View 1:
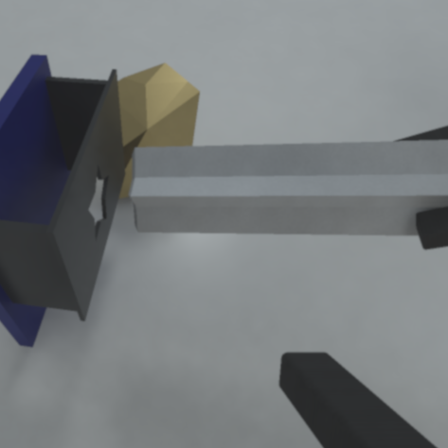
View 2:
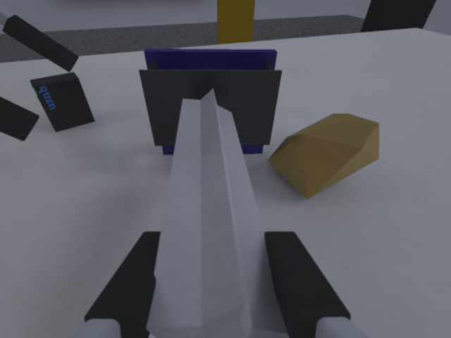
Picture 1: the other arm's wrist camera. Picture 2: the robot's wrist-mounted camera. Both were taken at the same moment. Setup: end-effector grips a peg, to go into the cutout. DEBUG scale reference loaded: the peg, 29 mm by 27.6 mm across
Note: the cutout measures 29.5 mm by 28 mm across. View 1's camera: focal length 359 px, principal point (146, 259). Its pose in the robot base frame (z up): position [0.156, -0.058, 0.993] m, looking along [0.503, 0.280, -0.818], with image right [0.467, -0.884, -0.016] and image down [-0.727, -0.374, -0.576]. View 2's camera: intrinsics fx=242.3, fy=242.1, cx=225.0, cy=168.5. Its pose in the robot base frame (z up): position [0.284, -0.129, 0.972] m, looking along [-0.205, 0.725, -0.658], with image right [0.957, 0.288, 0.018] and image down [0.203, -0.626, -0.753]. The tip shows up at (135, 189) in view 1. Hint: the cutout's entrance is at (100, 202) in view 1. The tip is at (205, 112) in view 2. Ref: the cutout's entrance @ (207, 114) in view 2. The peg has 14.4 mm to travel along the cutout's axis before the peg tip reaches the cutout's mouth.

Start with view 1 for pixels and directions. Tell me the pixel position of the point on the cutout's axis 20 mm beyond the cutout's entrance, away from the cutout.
(151, 207)
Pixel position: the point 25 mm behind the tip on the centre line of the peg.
(206, 189)
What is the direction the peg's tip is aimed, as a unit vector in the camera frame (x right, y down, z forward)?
[-0.99, -0.02, 0.15]
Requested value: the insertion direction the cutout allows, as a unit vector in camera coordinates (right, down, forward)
[-0.99, -0.11, 0.10]
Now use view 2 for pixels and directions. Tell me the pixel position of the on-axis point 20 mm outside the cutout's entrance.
(207, 131)
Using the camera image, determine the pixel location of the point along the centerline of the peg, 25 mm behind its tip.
(206, 132)
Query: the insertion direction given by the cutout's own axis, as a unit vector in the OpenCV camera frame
[-0.04, -0.66, 0.75]
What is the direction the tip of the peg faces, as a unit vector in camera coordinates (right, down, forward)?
[-0.09, -0.58, 0.81]
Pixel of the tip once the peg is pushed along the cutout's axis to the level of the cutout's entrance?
(206, 101)
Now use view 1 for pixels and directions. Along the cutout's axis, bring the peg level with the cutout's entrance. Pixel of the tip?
(96, 185)
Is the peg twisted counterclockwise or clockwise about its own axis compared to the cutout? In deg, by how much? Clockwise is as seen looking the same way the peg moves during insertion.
0°
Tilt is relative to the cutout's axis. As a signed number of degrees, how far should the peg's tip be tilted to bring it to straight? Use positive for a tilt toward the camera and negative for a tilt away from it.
+2°
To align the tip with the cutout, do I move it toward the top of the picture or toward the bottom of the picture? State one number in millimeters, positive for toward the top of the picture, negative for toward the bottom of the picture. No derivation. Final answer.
-6
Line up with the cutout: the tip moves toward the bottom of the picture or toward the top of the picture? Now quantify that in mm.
6 mm down
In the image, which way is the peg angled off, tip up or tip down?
Tip down
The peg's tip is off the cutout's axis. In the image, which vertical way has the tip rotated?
Down
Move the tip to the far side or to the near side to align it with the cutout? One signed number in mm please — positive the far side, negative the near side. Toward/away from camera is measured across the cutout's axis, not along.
+7
